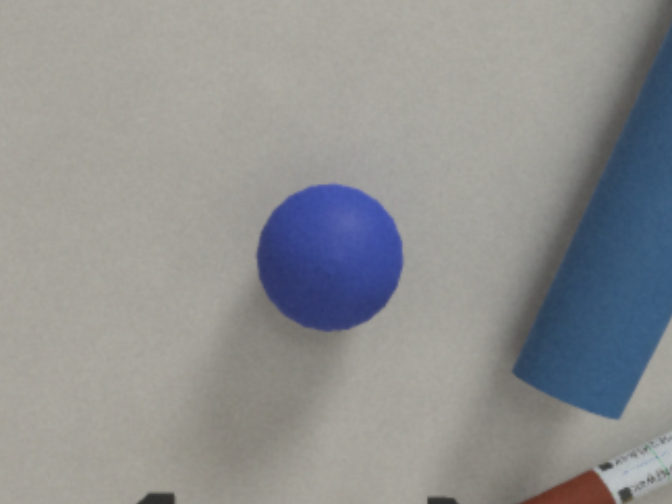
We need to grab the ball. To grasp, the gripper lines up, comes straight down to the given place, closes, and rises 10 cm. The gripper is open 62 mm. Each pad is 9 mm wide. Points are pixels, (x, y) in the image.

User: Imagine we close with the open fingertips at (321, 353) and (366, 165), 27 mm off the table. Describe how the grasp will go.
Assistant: It's held firmly, and lifts cleanly.
